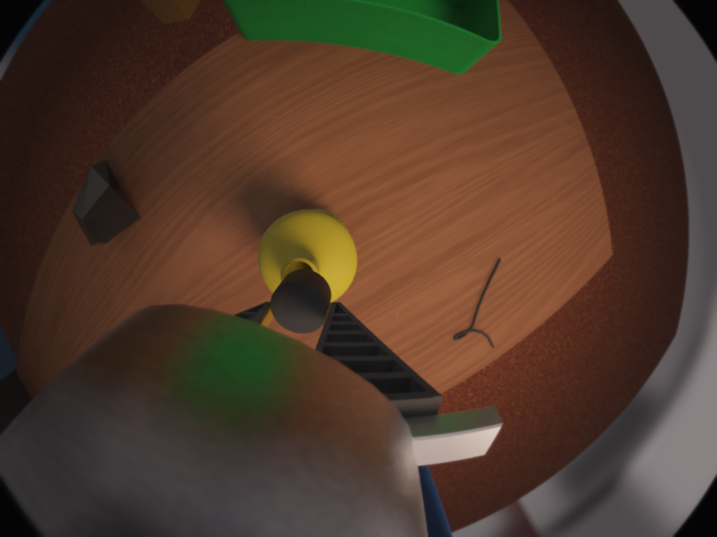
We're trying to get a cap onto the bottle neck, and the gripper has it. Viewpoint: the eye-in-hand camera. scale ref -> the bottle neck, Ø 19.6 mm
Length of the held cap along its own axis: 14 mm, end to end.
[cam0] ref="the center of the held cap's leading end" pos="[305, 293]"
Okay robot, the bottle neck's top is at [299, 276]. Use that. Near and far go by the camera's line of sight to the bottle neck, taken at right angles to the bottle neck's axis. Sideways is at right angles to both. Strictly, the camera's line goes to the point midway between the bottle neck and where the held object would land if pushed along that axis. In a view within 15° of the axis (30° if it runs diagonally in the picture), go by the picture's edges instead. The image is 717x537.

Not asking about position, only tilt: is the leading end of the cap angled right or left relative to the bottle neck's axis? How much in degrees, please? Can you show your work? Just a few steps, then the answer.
Leading end at [305, 293]
10 mm back along its center line: [300, 304]
If it were straight, that would be at [302, 301]
The difference has a component of 1.4 px left
At about 2.46 px/mm, that's 1.4 / 2.46 = 0.6 mm
Its back end leans asin(0.6 / 10) = 3° that way, so its leading end points right
Final answer: Right, 3°
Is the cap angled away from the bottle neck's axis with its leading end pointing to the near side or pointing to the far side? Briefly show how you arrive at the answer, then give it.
If it were straight, the cap would be seen about 20° from end-on
It's seen about 28° from end-on
Its back end leans 28 - 20 = 8° to the far side, so its leading end points to the near side
Final answer: Near side
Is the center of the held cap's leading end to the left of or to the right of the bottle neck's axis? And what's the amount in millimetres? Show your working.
Leading end at [305, 293], bottle neck at [299, 276]
Gap along the axis ≈ 17.5 mm
Pushed straight on, it lands at [309, 282]
Its miss has a component of 11.3 px right
Scale that way ≈ 1.97 px/mm
Offset = 11.3 / 1.97 = 5.7 mm
Final answer: Right, 5.7 mm
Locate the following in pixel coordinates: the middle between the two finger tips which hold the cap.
[302, 306]
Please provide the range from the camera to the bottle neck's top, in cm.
13.1 cm
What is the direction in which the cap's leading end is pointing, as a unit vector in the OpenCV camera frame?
[0.01, -0.33, 0.94]
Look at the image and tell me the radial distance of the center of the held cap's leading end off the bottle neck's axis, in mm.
5.8 mm
